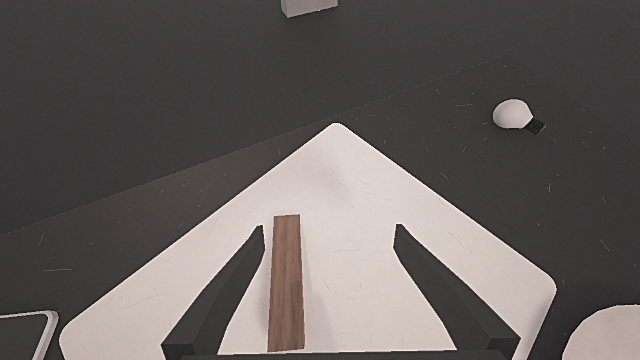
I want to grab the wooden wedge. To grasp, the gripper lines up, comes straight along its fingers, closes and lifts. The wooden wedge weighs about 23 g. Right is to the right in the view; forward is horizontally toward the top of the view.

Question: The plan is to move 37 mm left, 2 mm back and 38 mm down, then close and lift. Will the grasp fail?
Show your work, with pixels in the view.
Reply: Open fingertips: (232, 250) and (343, 249)
Their height above the table: 15 mm
Way in: clear.
The fingers overlap it by 7 mm from their tips.
Width at the pads: 27 mm
Once gripped, the pads press on it head-on.
Weight: about 23 g
Center of mass: (287, 289)
The pads can hold that.
Answer: No

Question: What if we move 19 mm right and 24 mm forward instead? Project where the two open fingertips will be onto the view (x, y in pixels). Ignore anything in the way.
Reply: (289, 209) and (411, 208)

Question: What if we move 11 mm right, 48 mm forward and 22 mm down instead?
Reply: (286, 195) and (391, 194)

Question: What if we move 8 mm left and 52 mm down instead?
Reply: (266, 252) and (370, 250)

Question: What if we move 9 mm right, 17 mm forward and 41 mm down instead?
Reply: (283, 232) and (388, 230)
